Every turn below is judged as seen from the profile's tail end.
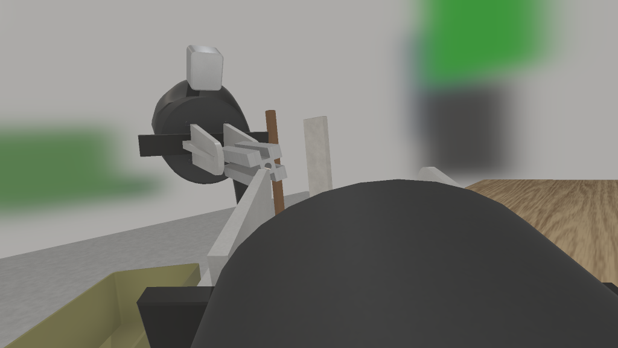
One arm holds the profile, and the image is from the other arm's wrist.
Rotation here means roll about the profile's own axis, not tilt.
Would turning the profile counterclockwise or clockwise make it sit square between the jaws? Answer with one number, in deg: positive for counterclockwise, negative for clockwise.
+13
